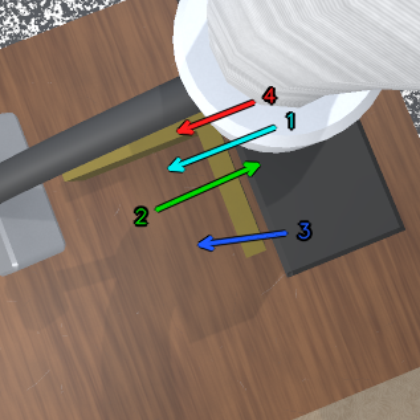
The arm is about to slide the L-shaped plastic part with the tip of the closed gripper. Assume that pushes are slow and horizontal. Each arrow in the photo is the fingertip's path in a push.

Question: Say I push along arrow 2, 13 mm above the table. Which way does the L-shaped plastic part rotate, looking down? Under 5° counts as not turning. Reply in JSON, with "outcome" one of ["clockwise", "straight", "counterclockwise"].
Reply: {"outcome": "counterclockwise"}
